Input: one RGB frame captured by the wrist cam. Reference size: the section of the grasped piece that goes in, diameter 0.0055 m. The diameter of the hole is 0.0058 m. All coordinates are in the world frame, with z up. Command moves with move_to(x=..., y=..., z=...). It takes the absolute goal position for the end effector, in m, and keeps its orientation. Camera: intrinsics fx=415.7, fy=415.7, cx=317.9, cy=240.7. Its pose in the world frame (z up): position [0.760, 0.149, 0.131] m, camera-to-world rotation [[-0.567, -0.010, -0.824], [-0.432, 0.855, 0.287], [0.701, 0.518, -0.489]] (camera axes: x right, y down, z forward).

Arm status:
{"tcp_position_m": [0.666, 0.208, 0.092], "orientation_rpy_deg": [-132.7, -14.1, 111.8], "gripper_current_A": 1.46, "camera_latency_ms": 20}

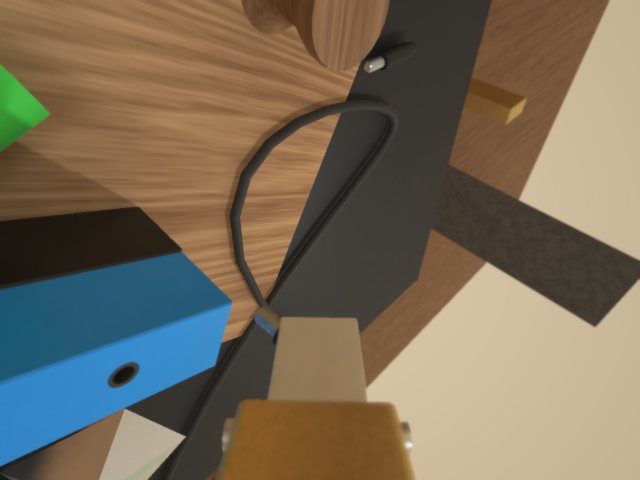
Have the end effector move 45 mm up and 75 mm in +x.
move_to(x=0.741, y=0.208, z=0.137)
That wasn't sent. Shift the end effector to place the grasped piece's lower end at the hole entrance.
move_to(x=0.698, y=0.229, z=0.084)
